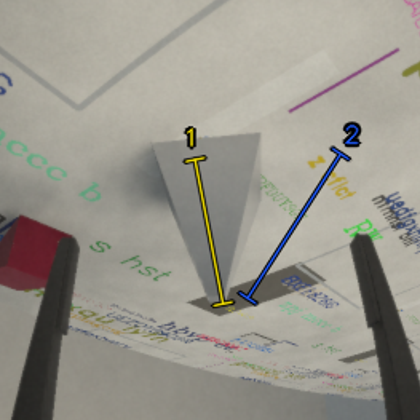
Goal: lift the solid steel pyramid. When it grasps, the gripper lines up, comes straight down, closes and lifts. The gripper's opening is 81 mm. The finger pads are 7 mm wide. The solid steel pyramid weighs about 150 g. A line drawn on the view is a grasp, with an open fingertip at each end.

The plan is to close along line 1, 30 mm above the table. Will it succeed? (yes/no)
yes
